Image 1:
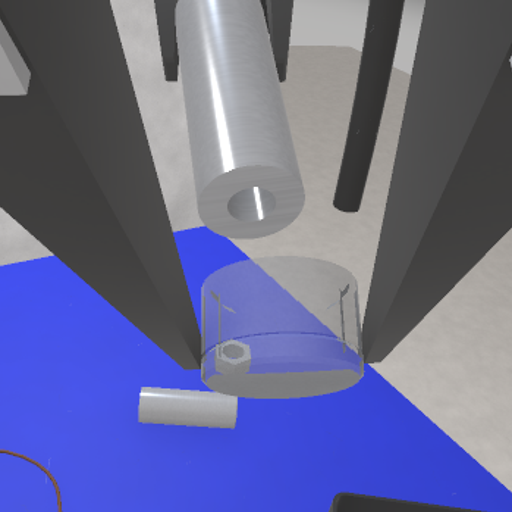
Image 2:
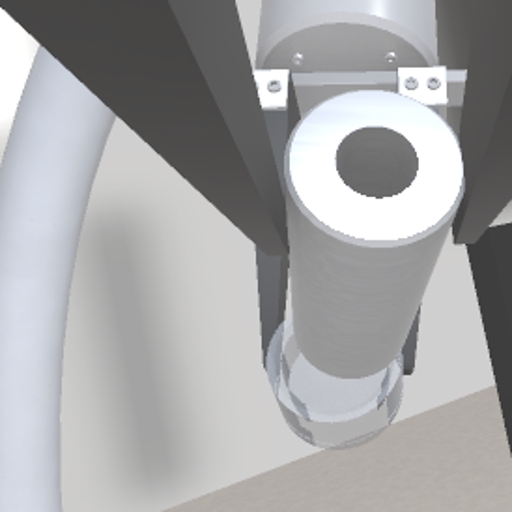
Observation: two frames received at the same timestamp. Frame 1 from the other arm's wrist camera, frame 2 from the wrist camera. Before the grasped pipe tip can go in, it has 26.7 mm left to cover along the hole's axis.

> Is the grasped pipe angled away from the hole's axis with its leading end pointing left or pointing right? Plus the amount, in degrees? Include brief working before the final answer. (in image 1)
Leading end at [251, 205]
50 mm back along its center line: [229, 79]
If it were straight, that would be at [248, 55]
The difference has a component of 20.4 px left
At about 3.3 px/mm, that's 20.4 / 3.3 = 6.2 mm
Its tail end leans asin(6.2 / 50) = 7° that way, so its leading end points right
=> right, 7°
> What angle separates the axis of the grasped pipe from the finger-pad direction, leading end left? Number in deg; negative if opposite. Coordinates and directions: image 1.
-6
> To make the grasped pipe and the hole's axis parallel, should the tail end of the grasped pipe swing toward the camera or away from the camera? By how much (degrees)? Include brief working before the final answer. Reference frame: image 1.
Leading end at [251, 205]
50 mm back along its center line: [229, 79]
If it were straight, that would be at [248, 55]
The difference has a component of 20.5 px away from the camera
At about 2.55 px/mm, that's 20.5 / 2.55 = 8.0 mm
Its tail end leans asin(8.0 / 50) = 9° that way, so its leading end points toward the camera
=> toward, 9°
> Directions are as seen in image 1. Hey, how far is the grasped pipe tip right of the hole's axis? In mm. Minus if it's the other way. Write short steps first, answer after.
Leading end at [251, 205], hole at [279, 290]
Gap along the axis ≈ 26.7 mm
Pushed straight in, it lands at [254, 296]
Its miss has a component of 26.1 px left
Scale that way ≈ 3.9 px/mm
Offset = 26.1 / 3.9 = 6.7 mm
=> -6.7
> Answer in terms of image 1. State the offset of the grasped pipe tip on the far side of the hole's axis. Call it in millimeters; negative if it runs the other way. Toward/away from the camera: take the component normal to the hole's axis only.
3.4
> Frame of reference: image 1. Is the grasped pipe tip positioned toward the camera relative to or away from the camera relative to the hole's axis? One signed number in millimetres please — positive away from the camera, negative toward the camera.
3.4
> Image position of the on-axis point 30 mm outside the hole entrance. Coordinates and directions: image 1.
[276, 186]
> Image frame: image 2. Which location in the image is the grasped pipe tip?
[350, 322]
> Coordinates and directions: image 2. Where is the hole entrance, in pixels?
[334, 356]
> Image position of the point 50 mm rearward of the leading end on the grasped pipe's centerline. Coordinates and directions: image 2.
[364, 238]
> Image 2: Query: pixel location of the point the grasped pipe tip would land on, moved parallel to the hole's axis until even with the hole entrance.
[357, 366]
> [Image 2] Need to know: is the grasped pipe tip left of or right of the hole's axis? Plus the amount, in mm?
right, 6.0 mm
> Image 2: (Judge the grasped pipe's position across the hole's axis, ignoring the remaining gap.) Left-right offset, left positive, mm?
-6.0 mm
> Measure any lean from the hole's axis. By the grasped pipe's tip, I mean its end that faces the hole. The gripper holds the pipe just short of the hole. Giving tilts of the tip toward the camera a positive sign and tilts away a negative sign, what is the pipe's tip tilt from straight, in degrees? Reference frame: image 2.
-10°
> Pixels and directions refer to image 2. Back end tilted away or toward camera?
toward
